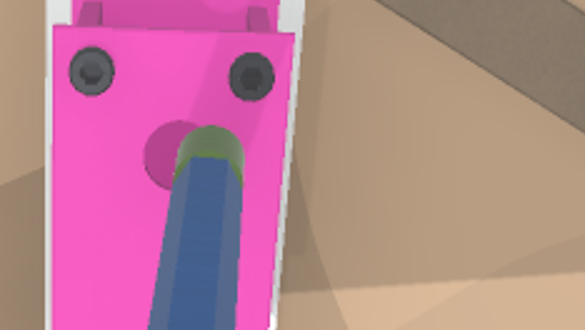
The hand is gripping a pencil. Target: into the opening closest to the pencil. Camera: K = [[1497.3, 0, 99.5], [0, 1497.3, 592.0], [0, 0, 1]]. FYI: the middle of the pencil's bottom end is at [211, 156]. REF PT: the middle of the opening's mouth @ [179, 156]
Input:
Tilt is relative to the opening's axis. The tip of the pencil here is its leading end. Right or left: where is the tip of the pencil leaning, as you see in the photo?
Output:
right
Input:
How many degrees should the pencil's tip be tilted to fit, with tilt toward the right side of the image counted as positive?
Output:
-3°
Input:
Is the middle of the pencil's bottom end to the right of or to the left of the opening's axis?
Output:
right
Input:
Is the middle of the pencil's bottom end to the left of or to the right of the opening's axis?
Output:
right
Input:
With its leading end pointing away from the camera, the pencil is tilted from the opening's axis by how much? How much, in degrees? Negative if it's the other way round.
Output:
-2
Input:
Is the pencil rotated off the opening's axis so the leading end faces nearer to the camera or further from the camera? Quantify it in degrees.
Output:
2° nearer
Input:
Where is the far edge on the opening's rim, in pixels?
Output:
[179, 192]
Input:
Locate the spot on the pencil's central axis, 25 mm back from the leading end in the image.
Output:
[203, 219]
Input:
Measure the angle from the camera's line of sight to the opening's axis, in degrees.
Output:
16
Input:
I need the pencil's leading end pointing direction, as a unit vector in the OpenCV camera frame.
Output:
[0.10, -0.56, 0.82]
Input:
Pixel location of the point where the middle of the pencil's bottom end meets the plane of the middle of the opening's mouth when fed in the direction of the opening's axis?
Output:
[210, 154]
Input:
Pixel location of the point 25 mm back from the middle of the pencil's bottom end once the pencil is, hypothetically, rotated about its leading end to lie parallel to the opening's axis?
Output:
[213, 212]
